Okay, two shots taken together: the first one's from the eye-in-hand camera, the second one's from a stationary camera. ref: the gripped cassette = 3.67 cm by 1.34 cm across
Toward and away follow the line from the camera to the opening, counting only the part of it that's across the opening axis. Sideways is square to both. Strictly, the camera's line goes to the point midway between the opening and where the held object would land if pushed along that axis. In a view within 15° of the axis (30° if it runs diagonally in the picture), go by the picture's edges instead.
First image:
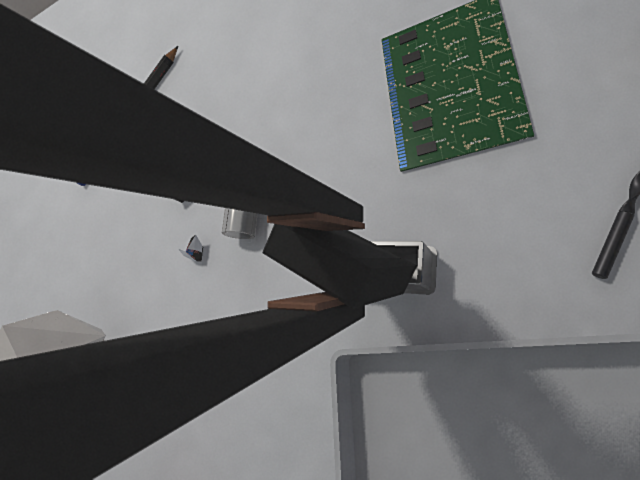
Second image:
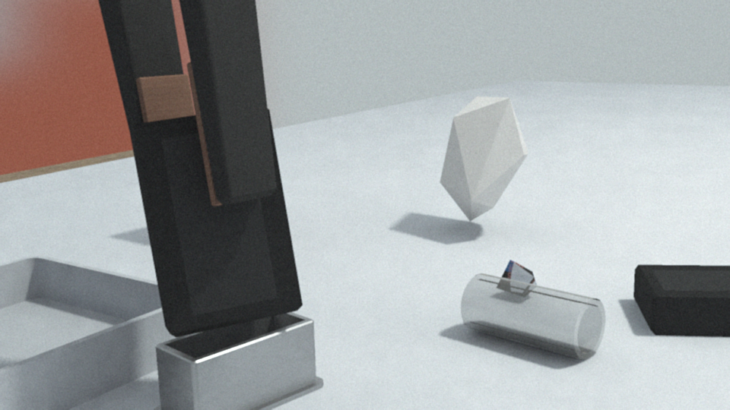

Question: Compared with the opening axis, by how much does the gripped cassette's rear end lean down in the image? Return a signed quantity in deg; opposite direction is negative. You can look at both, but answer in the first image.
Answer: +10
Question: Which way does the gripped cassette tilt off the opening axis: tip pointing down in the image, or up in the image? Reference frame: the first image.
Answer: up
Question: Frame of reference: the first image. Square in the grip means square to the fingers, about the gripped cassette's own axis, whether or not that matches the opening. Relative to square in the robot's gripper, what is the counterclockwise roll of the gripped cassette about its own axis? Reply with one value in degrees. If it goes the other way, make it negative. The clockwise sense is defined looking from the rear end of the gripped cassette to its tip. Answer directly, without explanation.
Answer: -28
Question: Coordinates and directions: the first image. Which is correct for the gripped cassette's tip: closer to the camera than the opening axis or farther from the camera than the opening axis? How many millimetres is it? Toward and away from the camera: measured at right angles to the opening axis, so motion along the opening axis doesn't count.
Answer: 0.5 mm closer
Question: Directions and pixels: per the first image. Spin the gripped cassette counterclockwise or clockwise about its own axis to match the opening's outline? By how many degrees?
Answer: 26 degrees counterclockwise
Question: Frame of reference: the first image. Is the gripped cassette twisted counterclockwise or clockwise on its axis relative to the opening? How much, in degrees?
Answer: 26 degrees clockwise
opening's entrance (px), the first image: [375, 261]
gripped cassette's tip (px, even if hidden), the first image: [374, 259]
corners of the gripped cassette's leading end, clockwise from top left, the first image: [347, 232], [413, 267], [402, 288], [338, 253]
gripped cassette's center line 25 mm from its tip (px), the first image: [352, 259]
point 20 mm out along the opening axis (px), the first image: [359, 251]
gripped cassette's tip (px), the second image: [234, 321]
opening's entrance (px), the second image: [237, 331]
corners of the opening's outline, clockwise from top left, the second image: [164, 344], [273, 308], [305, 319], [195, 358]
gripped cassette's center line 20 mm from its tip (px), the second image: [222, 250]
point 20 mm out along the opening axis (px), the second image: [232, 263]
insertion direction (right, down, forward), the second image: [0.03, 0.98, 0.22]
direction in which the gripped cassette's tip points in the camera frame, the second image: [0.16, 0.98, 0.07]
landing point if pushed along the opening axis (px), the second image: [235, 332]
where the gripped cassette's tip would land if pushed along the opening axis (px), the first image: [376, 261]
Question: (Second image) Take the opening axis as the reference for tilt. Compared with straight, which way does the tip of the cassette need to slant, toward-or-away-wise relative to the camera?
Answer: Away from the camera
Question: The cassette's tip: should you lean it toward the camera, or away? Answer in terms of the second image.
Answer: away
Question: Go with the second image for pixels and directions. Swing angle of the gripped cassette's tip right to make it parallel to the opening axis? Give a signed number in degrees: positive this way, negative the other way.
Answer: -6
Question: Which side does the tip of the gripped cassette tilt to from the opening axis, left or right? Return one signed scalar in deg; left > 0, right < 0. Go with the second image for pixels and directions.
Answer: -6
